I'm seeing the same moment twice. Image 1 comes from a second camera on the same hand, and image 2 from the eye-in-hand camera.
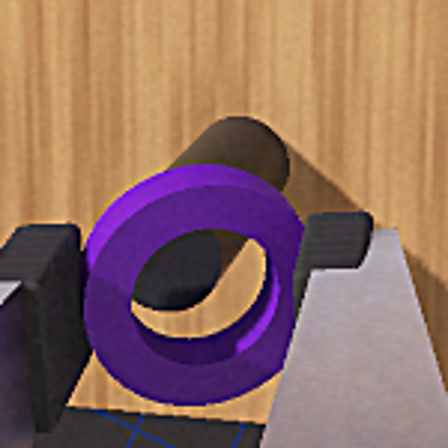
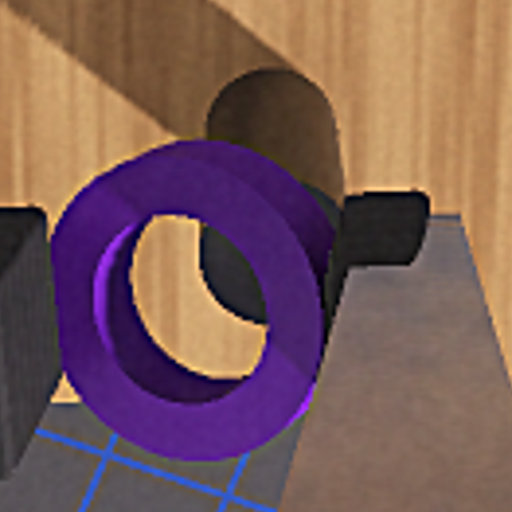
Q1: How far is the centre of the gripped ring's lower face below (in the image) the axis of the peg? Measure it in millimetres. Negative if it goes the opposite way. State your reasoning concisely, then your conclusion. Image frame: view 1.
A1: Leading end at (195, 272), peg at (163, 256)
Gap along the axis ≈ 5.0 mm
Pushed straight on, it lands at (209, 253)
Its miss has a component of 4.8 px toward the top of the picture
Scale that way ≈ 9.45 px/mm
Offset = 4.8 / 9.45 = 0.5 mm
Final answer: -0.5
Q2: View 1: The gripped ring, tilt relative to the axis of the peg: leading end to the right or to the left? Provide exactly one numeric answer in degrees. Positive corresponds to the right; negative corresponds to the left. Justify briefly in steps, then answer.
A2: Leading end at (195, 272)
10 mm back along its center line: (214, 318)
If it were straight, that would be at (164, 313)
The difference has a component of 47.3 px to the right
At about 10.72 px/mm, that's 47.3 / 10.72 = 4.4 mm
Its back end leans asin(4.4 / 10) = 26° that way, so its leading end points to the left
Final answer: -26
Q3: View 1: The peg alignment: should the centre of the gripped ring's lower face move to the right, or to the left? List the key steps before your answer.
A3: Leading end at (195, 272), peg at (163, 256)
Gap along the axis ≈ 5.0 mm
Pushed straight on, it lands at (209, 253)
Its miss has a component of 45.6 px to the right
Scale that way ≈ 9.7 px/mm
Offset = 45.6 / 9.7 = 4.7 mm
Final answer: left
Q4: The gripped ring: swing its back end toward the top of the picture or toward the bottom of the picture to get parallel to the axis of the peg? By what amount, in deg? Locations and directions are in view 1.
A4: 4 degrees up
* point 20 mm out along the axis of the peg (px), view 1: (95, 338)
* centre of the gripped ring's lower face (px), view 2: (214, 287)
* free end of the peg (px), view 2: (277, 253)
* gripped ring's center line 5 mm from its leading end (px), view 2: (182, 307)
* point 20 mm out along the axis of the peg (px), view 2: (282, 361)
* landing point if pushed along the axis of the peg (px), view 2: (215, 262)
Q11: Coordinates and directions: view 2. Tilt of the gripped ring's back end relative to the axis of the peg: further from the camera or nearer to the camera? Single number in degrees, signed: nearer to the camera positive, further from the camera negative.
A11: +4
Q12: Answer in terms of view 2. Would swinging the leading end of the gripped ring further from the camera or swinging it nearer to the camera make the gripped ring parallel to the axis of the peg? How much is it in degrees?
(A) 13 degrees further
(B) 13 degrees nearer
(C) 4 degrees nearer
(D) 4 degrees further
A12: C
